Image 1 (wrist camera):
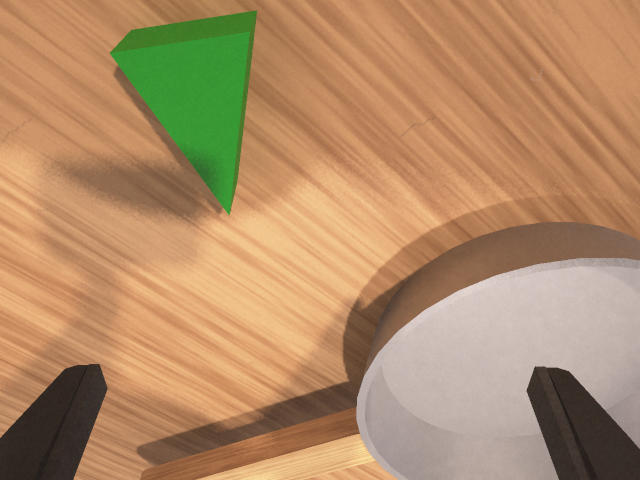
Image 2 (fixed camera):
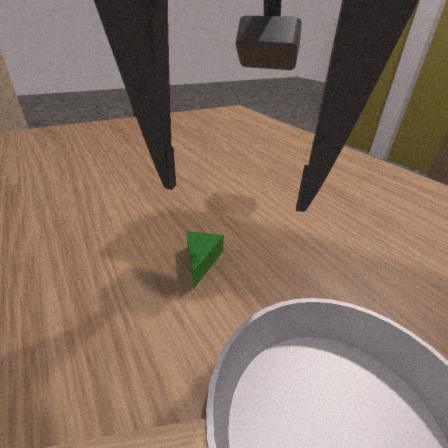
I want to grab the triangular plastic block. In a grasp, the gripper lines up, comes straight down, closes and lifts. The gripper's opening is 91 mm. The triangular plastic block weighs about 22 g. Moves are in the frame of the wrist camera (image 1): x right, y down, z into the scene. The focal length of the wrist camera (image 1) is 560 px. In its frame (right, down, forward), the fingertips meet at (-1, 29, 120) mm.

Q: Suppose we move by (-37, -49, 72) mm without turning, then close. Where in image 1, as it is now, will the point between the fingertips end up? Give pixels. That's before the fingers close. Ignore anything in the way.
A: (209, 183)

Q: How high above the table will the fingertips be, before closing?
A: 9 mm

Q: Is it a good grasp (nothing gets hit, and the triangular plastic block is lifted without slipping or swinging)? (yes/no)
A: yes

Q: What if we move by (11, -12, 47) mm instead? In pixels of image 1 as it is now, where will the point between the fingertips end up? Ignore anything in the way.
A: (355, 296)

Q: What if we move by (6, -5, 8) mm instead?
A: (346, 347)

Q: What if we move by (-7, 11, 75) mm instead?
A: (297, 354)

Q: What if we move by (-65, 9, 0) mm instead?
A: (15, 420)

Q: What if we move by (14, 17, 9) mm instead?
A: (379, 439)

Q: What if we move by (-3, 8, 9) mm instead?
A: (306, 400)

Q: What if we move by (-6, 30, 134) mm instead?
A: (306, 369)
